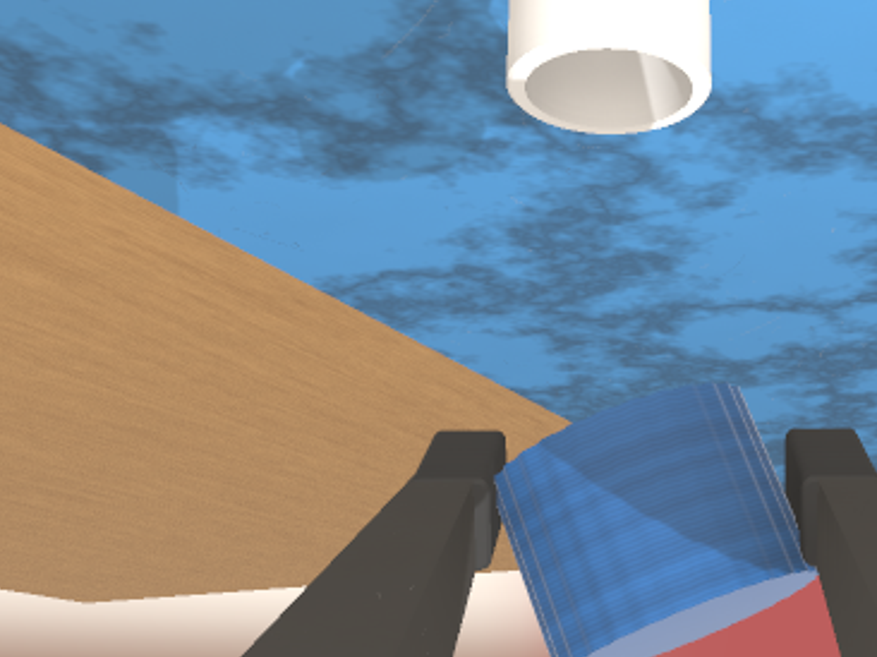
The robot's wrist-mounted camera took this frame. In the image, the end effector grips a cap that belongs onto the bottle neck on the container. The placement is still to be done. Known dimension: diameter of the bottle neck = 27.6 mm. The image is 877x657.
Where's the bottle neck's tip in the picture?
(609, 90)
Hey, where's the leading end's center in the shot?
(618, 442)
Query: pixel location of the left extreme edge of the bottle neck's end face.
(510, 89)
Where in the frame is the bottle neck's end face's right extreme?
(706, 91)
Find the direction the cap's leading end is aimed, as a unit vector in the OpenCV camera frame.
[-0.36, -0.87, 0.33]
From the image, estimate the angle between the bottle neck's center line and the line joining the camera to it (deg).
62
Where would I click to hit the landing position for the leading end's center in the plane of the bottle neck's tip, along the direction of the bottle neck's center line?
(619, 91)
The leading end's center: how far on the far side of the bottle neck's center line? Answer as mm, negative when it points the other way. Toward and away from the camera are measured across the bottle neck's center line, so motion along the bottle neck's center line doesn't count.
+0.2
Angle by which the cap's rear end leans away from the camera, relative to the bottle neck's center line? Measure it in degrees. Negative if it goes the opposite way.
-1
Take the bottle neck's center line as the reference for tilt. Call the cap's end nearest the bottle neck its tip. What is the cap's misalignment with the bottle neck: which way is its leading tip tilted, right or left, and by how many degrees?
Left, 21 degrees
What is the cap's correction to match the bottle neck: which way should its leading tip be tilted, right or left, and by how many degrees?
Right, 21 degrees
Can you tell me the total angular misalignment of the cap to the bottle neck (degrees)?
21
